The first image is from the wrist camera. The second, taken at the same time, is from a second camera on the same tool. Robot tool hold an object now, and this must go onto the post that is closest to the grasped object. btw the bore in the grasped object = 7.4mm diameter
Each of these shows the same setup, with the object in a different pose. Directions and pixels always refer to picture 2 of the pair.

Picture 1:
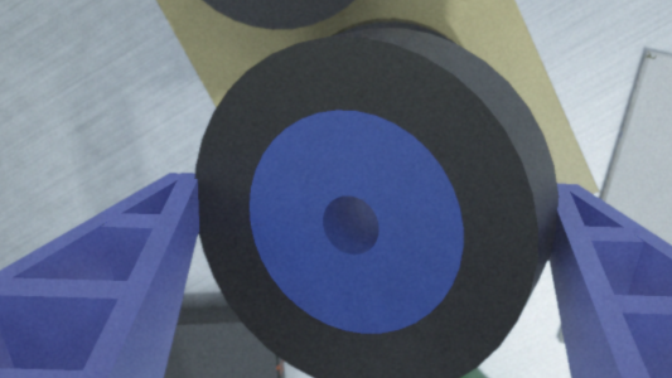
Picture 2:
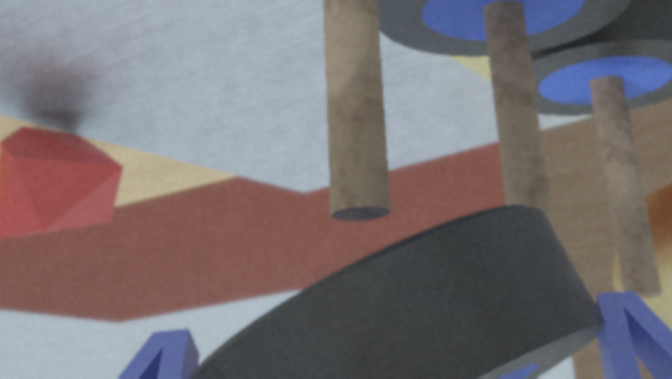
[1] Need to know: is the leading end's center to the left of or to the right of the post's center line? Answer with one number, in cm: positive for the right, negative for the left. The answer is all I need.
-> 0.04

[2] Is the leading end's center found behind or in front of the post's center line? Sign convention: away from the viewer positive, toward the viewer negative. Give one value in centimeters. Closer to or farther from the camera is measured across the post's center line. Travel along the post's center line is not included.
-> 0.24

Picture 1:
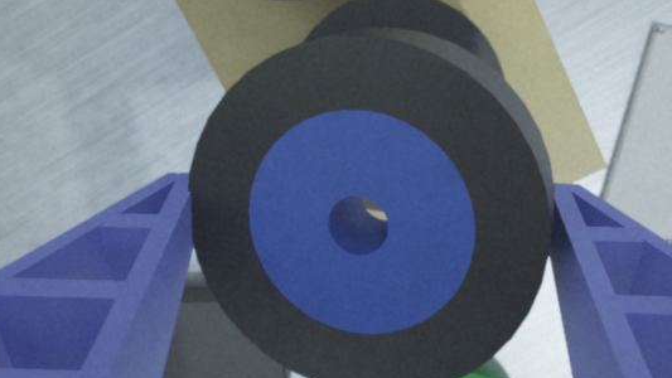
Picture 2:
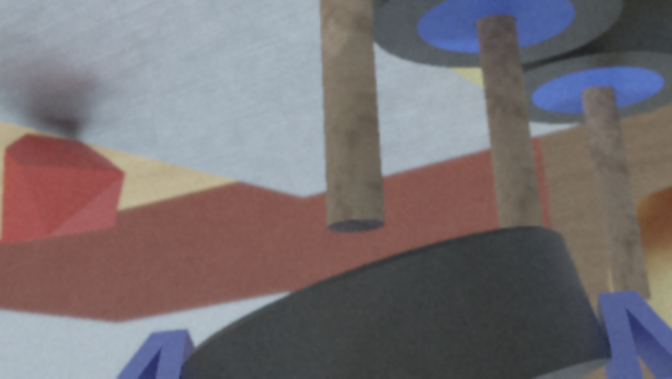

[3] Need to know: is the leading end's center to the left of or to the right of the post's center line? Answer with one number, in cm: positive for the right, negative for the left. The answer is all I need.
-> 0.19

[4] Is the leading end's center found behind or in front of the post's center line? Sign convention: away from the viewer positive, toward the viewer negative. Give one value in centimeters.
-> -0.35

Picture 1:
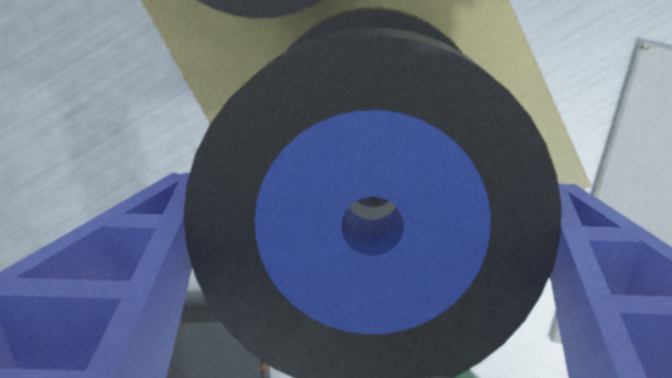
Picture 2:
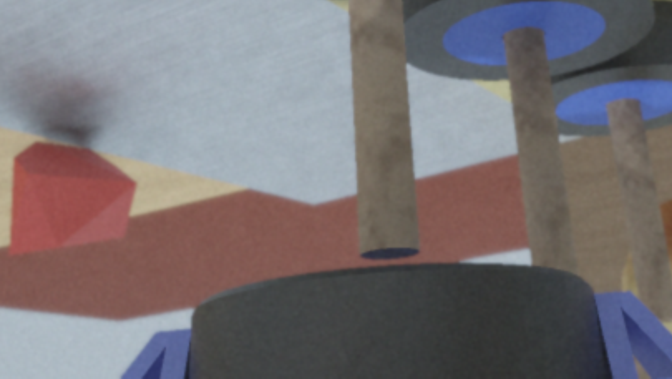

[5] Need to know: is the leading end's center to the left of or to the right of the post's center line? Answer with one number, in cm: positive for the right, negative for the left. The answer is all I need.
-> 0.01

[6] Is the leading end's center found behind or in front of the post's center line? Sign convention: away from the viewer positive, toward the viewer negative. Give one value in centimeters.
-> 0.00
